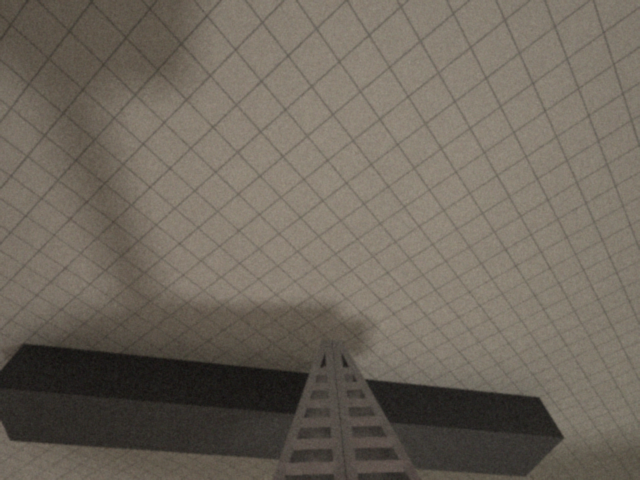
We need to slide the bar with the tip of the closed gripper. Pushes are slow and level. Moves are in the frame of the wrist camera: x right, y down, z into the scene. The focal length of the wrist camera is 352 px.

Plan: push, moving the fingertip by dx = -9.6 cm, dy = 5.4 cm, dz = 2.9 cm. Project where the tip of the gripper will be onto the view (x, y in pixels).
(128, 437)

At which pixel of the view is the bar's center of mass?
(300, 416)

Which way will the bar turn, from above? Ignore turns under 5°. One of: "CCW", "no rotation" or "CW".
CCW
